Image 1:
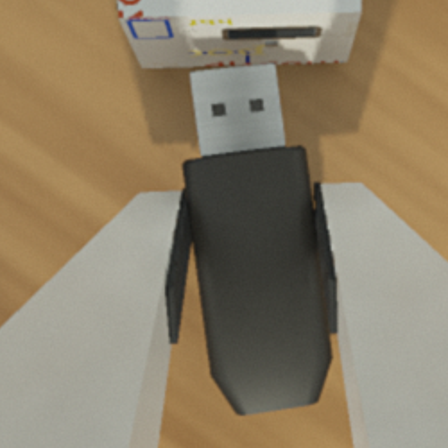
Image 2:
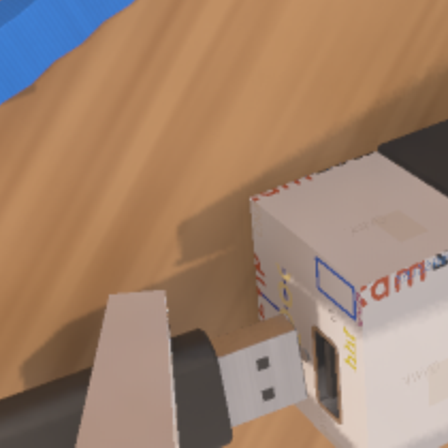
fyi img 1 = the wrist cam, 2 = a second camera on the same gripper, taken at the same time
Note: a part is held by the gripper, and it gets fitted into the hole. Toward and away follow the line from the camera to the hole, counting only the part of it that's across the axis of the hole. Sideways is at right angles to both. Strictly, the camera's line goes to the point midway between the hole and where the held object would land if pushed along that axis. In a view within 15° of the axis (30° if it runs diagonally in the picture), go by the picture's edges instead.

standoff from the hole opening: 5.0 mm
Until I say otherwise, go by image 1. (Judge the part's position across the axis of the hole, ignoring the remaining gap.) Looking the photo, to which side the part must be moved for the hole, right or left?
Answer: Right
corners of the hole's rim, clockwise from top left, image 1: [226, 29], [316, 26], [315, 36], [228, 38]
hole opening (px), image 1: [272, 32]
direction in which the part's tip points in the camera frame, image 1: [-0.12, -0.99, -0.06]
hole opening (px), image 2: [327, 374]
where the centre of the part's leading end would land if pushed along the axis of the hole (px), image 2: [326, 342]
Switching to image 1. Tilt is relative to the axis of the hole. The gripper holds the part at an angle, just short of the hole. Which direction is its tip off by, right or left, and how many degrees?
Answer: Left, 5 degrees
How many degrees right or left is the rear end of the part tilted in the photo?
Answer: 5° right.
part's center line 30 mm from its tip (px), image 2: [94, 430]
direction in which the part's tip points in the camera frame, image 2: [0.94, -0.26, 0.23]
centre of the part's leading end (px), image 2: [296, 355]
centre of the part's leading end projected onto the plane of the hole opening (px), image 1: [231, 33]
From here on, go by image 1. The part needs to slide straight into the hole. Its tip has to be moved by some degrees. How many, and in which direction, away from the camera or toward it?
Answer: 10 degrees, away from the camera.
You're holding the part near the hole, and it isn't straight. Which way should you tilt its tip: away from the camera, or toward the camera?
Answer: away
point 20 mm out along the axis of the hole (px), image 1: [278, 170]
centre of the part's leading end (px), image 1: [232, 68]
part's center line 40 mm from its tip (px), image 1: [269, 345]
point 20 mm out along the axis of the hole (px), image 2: [206, 429]
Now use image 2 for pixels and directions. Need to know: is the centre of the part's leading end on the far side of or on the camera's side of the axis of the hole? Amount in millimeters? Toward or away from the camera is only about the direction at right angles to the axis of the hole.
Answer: camera's side, 4.1 mm
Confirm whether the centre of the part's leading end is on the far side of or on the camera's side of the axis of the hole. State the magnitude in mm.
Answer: camera's side, 4.1 mm
